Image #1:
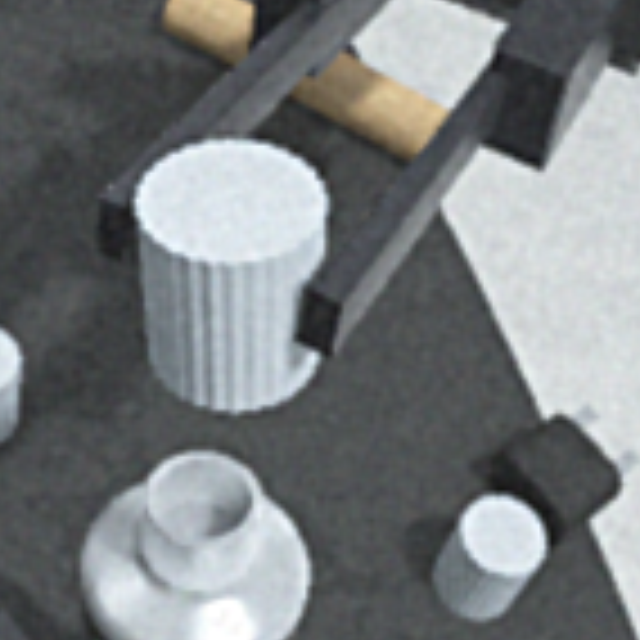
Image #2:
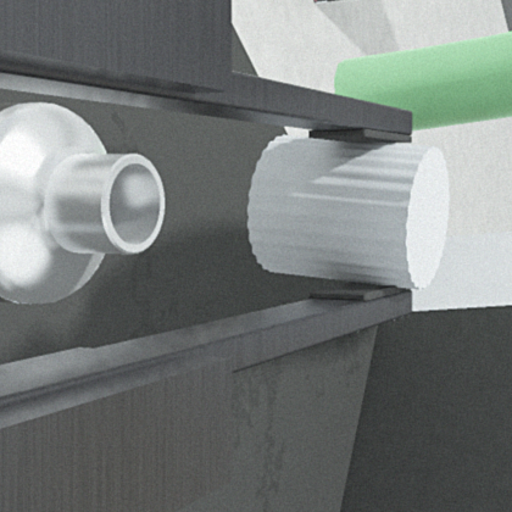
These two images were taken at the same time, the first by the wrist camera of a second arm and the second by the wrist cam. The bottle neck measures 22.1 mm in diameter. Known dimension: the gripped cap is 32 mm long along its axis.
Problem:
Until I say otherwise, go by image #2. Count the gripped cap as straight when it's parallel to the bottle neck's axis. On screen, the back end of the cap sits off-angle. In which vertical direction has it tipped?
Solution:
Down
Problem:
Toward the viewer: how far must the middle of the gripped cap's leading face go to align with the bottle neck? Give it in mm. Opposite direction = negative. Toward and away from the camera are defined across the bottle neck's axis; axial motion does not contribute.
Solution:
-4.3
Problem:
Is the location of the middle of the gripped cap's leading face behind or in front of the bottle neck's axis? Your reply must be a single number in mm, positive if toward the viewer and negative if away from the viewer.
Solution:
4.3
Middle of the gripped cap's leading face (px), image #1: [233, 346]
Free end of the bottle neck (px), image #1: [203, 497]
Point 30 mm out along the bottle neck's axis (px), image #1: [215, 392]
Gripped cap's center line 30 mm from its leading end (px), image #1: [230, 207]
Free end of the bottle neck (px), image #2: [135, 204]
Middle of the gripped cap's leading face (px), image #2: [280, 203]
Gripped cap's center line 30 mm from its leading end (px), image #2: [420, 217]
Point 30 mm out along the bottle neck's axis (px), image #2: [257, 205]
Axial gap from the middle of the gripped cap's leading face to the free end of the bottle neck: 37.7 mm
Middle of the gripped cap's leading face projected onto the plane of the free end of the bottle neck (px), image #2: [123, 202]
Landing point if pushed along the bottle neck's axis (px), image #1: [217, 483]
